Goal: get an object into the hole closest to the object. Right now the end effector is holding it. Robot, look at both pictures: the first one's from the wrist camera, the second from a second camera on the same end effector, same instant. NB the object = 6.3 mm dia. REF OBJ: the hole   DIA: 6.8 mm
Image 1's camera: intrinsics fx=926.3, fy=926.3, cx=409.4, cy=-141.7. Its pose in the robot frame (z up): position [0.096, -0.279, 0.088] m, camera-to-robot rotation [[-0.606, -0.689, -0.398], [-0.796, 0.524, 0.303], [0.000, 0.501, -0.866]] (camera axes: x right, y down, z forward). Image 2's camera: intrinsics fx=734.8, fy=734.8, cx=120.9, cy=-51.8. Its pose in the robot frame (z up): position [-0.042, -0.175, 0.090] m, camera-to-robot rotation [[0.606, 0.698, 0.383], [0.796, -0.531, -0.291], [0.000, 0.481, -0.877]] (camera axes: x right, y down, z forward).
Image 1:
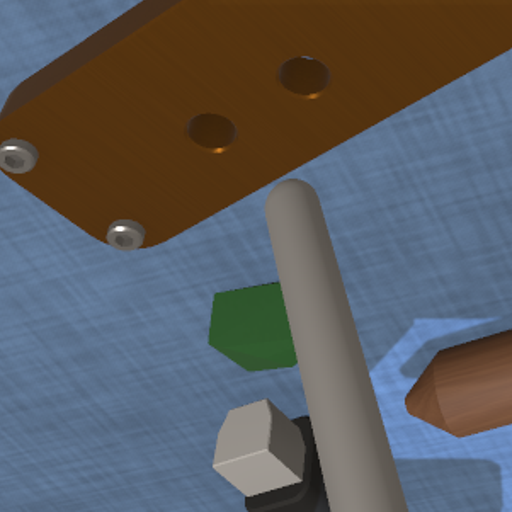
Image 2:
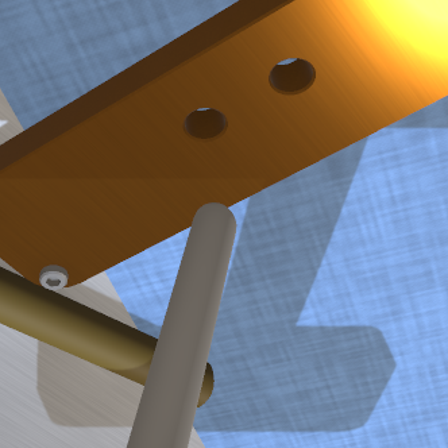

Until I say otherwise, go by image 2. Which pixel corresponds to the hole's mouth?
[205, 125]
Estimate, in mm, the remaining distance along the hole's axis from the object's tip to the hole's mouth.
17.9 mm
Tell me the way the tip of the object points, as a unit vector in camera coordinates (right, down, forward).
[0.30, -0.45, 0.84]
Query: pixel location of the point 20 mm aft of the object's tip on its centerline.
[187, 330]
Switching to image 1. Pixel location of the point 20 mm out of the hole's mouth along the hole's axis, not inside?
[286, 201]
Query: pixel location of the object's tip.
[287, 186]
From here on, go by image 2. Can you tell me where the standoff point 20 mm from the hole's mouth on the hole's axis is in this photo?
[219, 220]
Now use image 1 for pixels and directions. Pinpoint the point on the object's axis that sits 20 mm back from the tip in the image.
[326, 343]
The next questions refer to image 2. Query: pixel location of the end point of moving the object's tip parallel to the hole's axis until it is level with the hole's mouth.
[206, 125]
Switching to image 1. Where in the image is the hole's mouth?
[303, 78]
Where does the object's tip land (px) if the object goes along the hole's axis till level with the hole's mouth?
[302, 78]
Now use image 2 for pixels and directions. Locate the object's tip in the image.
[218, 209]
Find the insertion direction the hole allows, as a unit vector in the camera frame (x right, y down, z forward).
[0.00, -0.48, 0.88]
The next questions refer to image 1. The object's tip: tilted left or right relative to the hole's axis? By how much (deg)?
18° left
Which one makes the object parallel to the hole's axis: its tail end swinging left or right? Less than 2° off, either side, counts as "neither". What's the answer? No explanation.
Left
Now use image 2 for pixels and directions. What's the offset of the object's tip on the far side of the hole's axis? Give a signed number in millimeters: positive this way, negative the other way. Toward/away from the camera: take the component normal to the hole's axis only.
0.0
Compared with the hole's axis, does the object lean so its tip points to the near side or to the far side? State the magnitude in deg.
3° to the far side
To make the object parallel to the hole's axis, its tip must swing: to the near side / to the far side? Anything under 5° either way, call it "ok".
ok
